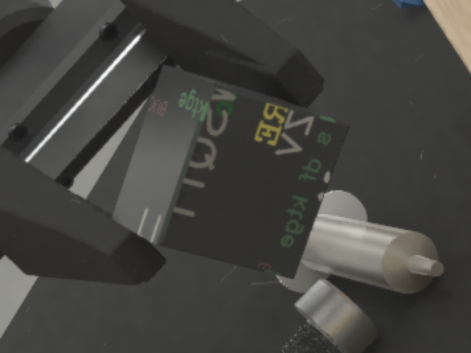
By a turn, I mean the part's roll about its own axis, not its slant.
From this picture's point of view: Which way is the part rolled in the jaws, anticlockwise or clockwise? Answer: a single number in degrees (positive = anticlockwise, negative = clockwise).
27

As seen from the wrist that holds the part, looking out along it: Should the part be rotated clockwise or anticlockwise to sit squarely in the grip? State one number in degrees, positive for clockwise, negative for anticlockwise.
-27
